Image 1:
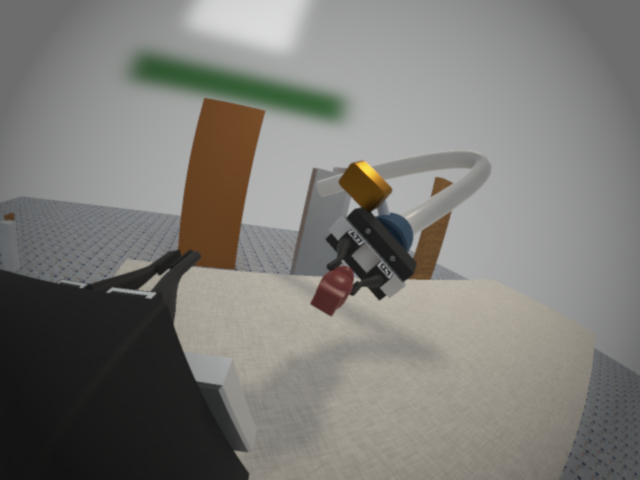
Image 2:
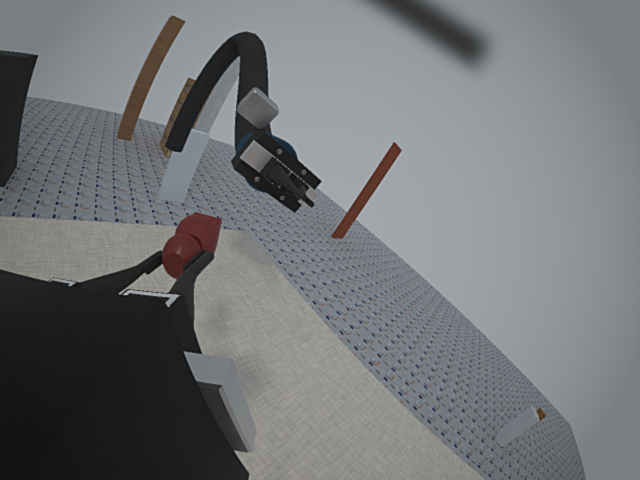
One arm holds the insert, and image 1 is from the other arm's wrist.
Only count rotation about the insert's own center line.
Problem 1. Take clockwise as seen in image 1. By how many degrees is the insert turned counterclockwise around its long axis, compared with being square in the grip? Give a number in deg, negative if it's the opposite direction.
19
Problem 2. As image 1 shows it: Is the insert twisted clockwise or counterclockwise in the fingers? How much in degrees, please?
19 degrees counterclockwise
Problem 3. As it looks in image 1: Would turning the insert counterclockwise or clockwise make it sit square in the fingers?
Clockwise
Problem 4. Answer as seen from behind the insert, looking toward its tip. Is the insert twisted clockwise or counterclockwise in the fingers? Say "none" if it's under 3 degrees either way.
Clockwise
